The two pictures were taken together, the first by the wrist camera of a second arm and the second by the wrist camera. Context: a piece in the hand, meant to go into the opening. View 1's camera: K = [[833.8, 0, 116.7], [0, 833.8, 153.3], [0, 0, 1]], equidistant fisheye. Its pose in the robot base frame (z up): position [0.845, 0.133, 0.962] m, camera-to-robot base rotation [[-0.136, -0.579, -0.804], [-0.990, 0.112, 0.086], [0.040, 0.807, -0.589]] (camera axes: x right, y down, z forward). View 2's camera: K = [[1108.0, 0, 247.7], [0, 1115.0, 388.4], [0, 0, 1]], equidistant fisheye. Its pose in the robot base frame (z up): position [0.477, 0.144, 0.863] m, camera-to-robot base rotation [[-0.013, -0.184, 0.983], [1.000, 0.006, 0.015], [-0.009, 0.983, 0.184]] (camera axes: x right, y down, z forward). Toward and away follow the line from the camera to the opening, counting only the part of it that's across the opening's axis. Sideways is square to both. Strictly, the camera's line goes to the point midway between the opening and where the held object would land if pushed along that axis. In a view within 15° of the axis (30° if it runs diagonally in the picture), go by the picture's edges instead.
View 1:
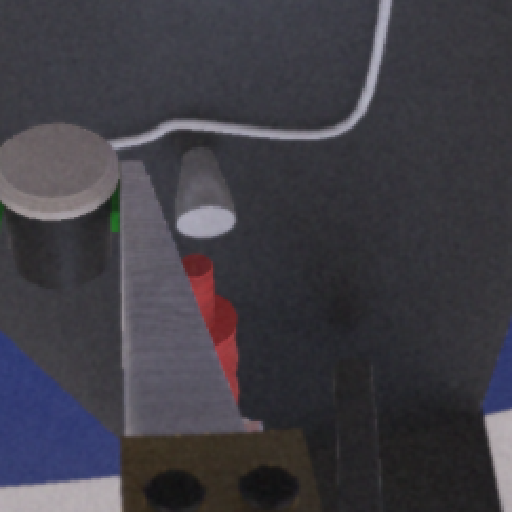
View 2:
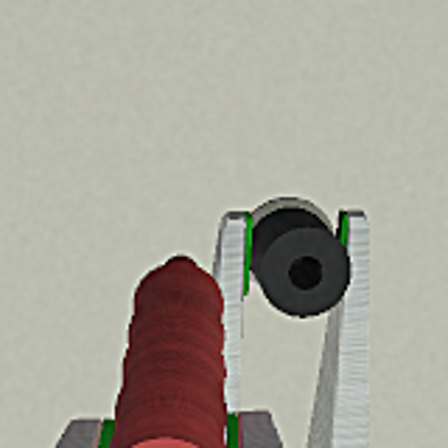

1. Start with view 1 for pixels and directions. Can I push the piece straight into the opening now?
Not yet. Tilt the piece's tail end 7 degrees left and 4 degrees farther from the camera, pivoting on its tip. Shift the piece 26.8 mm left and 4.9 mm closer to the camera. Then guide it straight in.
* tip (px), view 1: [195, 265]
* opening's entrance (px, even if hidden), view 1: [61, 250]
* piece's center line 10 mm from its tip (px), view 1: [197, 297]
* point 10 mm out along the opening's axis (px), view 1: [63, 282]
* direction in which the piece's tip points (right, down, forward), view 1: [-0.12, -0.78, -0.62]
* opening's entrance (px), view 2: [305, 273]
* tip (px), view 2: [180, 271]
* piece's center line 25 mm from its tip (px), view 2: [177, 321]
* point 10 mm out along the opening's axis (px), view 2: [315, 287]
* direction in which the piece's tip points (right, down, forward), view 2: [-0.03, -0.44, 0.90]
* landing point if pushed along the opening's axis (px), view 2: [176, 257]
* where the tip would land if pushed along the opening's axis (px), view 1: [198, 232]
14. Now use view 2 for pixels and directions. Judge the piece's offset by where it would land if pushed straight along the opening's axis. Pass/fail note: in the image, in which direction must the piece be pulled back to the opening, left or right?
Right
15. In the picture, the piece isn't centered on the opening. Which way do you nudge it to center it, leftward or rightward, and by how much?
Rightward, 22.2 mm
